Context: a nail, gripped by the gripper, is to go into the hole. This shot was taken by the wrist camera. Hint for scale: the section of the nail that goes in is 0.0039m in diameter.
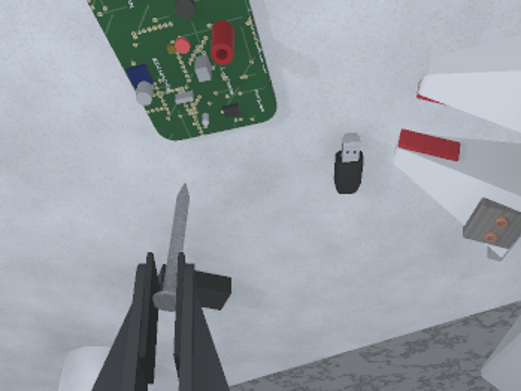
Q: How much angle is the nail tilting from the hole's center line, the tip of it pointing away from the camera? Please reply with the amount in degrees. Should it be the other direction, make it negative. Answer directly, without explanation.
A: 0
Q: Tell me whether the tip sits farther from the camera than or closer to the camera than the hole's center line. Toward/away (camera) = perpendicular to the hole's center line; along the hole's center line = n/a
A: closer
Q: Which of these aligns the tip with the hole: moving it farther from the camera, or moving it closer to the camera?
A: farther
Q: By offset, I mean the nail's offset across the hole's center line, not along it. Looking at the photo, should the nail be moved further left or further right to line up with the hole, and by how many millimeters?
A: Further right, 9.9 mm
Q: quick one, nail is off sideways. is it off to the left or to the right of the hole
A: to the left
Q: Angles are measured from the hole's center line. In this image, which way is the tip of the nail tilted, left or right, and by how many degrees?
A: Right, 2 degrees
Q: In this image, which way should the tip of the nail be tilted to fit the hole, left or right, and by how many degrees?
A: Left, 2 degrees
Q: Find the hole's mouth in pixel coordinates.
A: [222, 55]
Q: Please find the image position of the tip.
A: [185, 183]
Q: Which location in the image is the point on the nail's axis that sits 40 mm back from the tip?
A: [169, 294]
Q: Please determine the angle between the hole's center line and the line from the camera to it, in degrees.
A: 34 deg
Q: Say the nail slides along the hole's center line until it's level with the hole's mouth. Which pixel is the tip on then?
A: [196, 46]
